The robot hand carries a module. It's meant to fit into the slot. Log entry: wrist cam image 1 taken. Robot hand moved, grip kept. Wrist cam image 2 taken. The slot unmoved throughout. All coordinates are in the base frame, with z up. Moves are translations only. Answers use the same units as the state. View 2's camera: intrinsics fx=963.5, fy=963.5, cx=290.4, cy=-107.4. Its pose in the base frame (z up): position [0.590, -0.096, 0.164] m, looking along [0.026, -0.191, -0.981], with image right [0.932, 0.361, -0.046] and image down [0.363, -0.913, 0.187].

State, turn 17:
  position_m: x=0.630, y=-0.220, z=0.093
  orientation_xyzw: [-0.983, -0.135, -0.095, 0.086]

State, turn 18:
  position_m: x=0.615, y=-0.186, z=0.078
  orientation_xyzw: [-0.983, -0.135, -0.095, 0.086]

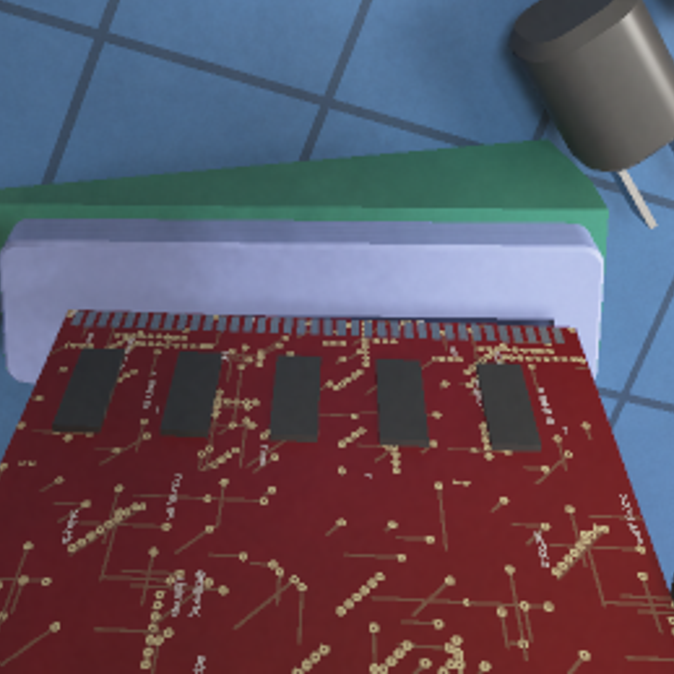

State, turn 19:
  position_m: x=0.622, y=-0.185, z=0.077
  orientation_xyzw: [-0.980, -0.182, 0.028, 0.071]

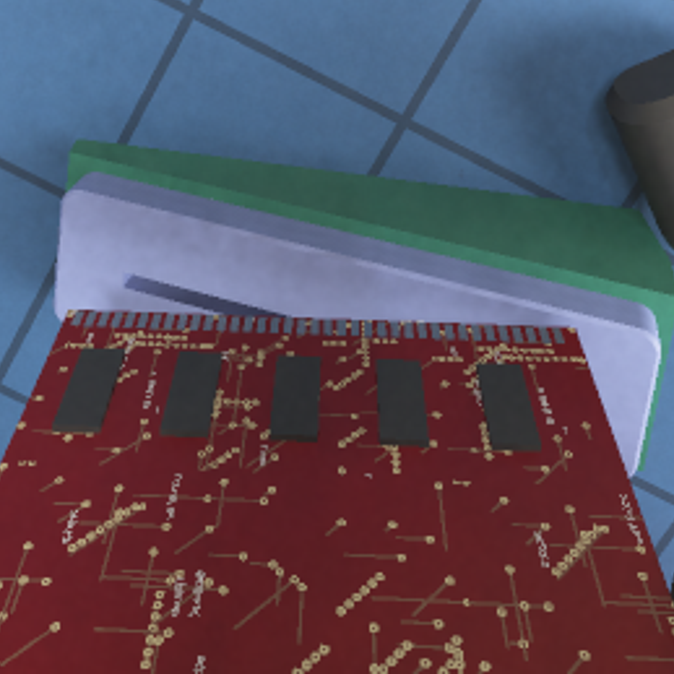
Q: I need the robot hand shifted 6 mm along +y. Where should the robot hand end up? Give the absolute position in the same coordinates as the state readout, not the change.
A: x=0.622, y=-0.179, z=0.077
